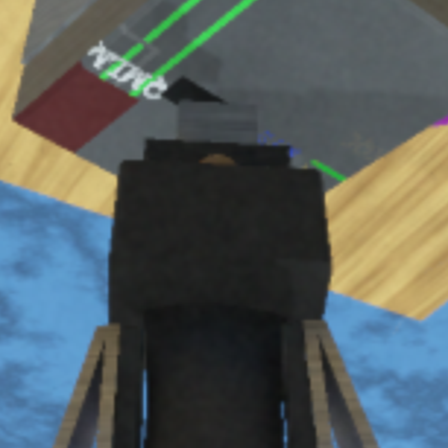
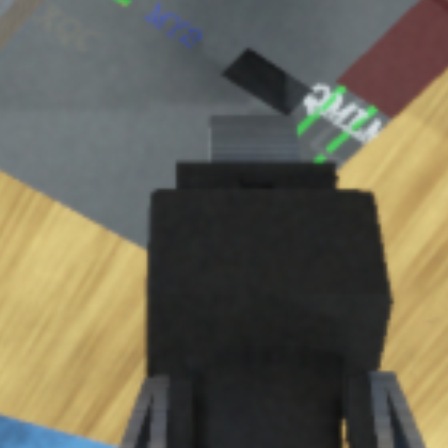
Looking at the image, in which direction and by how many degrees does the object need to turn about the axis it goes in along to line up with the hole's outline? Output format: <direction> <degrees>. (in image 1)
clockwise 37
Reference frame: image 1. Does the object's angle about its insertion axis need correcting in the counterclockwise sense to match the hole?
No.
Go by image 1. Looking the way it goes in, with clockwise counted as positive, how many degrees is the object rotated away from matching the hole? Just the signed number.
-37
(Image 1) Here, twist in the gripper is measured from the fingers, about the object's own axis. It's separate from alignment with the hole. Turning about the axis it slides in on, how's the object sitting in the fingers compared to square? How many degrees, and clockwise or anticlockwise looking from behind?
4 degrees clockwise
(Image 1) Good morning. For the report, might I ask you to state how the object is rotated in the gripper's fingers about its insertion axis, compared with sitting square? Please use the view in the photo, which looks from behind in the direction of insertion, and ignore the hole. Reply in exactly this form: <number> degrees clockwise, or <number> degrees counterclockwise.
4 degrees clockwise
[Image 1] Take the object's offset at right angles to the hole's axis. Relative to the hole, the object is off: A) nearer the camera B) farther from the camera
A
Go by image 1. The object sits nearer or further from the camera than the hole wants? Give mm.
Nearer, 3.6 mm.
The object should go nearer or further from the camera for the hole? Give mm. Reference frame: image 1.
Further, 3.6 mm.
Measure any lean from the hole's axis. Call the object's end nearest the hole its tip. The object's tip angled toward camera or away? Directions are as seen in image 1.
away
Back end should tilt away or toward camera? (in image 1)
away
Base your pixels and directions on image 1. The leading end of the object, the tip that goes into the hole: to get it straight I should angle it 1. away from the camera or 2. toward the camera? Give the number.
2
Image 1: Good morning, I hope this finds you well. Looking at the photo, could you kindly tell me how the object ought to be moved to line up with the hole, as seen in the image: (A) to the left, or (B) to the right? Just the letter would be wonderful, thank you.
A
